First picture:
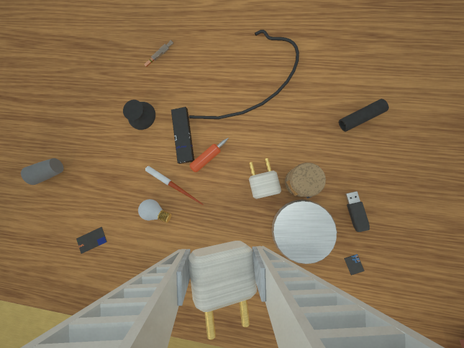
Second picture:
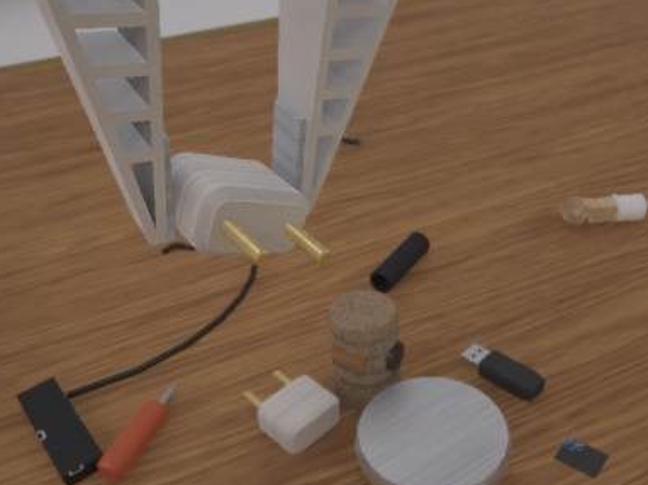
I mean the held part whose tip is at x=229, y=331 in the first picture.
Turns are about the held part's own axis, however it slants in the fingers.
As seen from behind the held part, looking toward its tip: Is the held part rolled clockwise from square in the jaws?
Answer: no

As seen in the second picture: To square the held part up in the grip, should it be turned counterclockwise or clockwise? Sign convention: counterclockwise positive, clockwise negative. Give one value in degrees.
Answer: 17

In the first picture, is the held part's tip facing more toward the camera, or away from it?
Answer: away
